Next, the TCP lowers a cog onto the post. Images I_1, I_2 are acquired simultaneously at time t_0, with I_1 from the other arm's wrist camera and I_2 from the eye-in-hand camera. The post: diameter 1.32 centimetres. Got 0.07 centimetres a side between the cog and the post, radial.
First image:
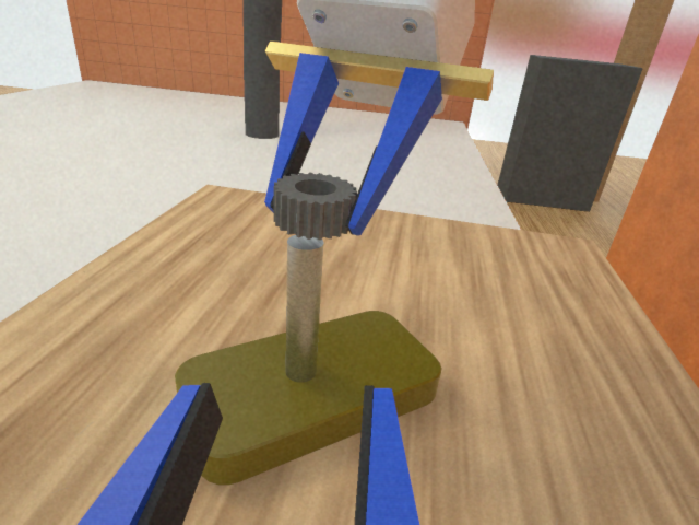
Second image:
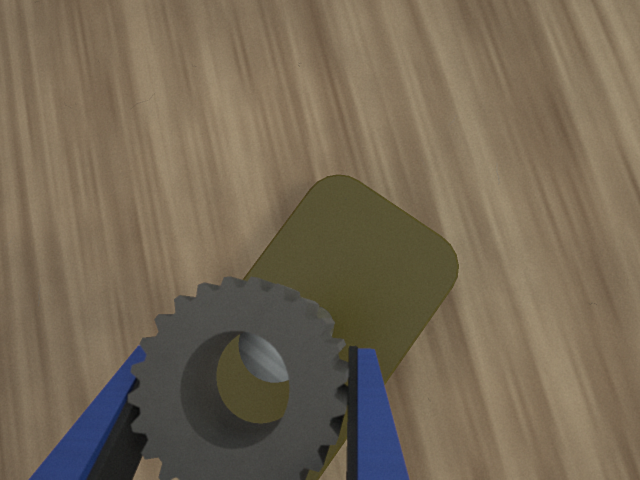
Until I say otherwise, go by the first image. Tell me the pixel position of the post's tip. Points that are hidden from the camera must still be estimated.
(305, 241)

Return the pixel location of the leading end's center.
(314, 220)

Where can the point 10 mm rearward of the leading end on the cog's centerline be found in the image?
(315, 195)

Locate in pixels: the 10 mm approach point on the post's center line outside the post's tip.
(306, 216)

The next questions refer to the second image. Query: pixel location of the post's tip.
(274, 343)

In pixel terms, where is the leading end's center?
(260, 374)

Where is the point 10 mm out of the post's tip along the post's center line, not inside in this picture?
(261, 349)

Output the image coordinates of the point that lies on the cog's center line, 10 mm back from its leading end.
(241, 384)

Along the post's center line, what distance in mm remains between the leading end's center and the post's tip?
7 mm

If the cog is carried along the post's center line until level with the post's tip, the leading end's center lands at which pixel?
(269, 368)

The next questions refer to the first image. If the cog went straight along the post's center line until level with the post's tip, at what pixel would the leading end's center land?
(313, 238)

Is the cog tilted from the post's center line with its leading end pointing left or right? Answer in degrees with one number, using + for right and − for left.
-0.4

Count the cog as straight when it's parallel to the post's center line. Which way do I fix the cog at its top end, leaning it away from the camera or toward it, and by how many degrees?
Away from the camera, 2.2°

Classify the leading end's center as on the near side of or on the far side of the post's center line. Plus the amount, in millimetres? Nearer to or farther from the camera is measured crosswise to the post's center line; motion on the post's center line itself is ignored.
3 mm to the far side

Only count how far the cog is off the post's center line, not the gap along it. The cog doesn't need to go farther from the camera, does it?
No, it doesn't.

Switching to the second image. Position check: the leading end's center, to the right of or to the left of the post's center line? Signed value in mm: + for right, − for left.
-1
